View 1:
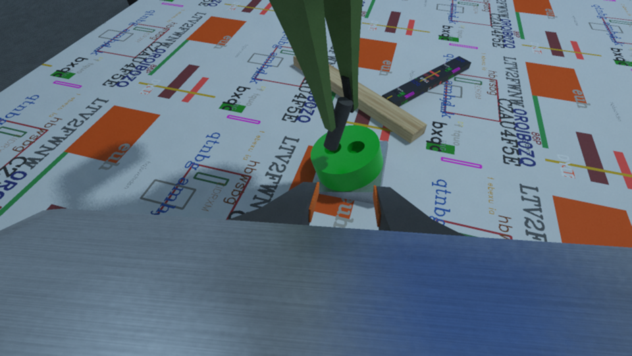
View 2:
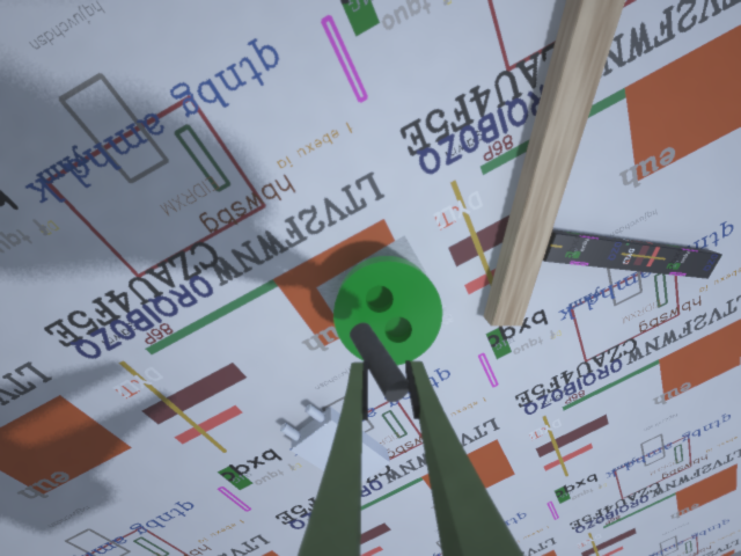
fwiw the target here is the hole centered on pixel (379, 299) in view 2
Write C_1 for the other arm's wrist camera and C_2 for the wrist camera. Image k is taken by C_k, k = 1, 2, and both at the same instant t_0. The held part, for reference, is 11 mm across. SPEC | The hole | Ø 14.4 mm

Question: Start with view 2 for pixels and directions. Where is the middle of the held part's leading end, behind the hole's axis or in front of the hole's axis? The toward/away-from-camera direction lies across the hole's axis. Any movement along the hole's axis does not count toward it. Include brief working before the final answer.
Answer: View 2: tip at (360, 332), hole at (379, 299)
View 1: tip at (330, 146), hole at (332, 148)
Let g be the gap along the axis, d the offset away from view 2's camera, and s the offset to the right in view 2
s ≈ -9.8 mm
In view 2 it looks 14.4 mm out along the axis: 0.27 g + 0.96 d + 0.1 s = 14.4
In view 1 it looks 2.0 mm out along the axis: 0.77 g - 0.52 d + 0.37 s = 2.0
Solving: g = 15.2 mm, d = 11.7 mm
=> behind

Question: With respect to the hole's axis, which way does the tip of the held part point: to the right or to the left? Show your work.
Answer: Tip at (360, 332)
30 mm back along its center line: (388, 376)
If it were straight, that would be at (358, 359)
The difference has a component of 29.5 px to the right
At about 2.51 px/mm, that's 29.5 / 2.51 = 11.8 mm
Its back end leans asin(11.8 / 30) = 23° that way, so its tip points to the left
=> left

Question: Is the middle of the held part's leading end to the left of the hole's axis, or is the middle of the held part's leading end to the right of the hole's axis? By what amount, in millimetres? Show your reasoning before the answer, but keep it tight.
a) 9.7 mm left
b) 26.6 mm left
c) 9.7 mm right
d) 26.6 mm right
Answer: Tip at (360, 332), hole at (379, 299)
Gap along the axis ≈ 15.3 mm
Pushed straight in, it lands at (361, 321)
Its miss has a component of 18.8 px to the left
Scale that way ≈ 1.93 px/mm
Offset = 18.8 / 1.93 = 9.7 mm
=> a

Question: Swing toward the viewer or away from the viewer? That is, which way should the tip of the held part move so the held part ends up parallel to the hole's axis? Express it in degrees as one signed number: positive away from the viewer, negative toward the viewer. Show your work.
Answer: Tip at (360, 332)
30 mm back along its center line: (388, 376)
If it were straight, that would be at (358, 359)
The difference has a component of 21.6 px away from the viewer
At about 2.34 px/mm, that's 21.6 / 2.34 = 9.2 mm
Its back end leans asin(9.2 / 30) = 18° that way, so its tip points toward the viewer
=> 18
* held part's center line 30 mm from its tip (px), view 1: (341, 111)
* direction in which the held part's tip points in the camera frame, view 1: [-0.24, 0.70, 0.67]
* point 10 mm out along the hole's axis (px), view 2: (380, 304)
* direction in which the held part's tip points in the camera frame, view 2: [-0.41, -0.45, 0.79]
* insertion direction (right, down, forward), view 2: [-0.02, -0.17, 0.98]
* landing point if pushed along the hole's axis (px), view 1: (335, 160)

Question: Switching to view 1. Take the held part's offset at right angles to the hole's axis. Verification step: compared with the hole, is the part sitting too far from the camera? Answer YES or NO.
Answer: NO

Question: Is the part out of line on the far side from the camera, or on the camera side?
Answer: On the camera side, 15.3 mm.
